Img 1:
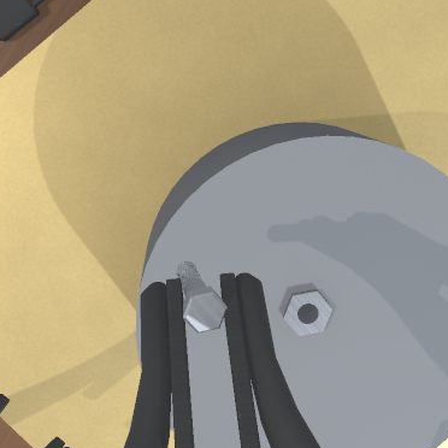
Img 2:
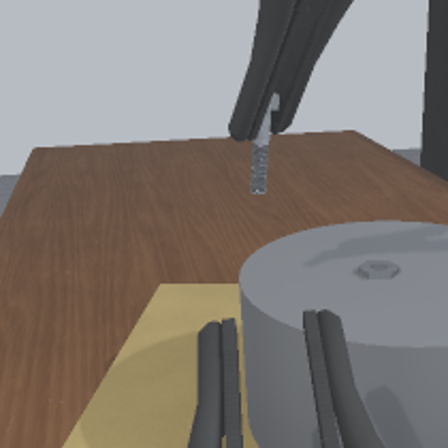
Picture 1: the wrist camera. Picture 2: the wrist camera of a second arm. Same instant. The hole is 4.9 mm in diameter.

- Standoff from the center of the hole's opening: 23.2 mm
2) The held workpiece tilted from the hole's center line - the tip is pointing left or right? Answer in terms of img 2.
Left
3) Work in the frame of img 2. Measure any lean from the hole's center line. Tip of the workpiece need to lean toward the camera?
No
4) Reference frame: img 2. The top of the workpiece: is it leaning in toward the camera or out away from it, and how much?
Out away from the camera, 4 degrees
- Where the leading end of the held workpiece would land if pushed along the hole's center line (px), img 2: (262, 281)
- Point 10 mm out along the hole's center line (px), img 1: (316, 328)
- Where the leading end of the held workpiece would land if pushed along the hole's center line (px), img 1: (185, 242)
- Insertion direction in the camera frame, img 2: [0.00, 0.91, 0.41]
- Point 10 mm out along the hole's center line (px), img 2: (380, 231)
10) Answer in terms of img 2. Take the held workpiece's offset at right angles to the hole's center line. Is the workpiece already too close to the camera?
Yes
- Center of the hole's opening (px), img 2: (379, 266)
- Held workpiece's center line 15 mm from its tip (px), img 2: (261, 128)
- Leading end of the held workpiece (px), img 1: (186, 271)
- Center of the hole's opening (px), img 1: (308, 313)
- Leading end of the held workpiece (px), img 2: (257, 192)
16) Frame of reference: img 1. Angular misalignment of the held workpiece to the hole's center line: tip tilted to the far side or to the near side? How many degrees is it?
Near side, 4°
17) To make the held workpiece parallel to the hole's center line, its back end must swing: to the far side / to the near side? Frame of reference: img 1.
Near side
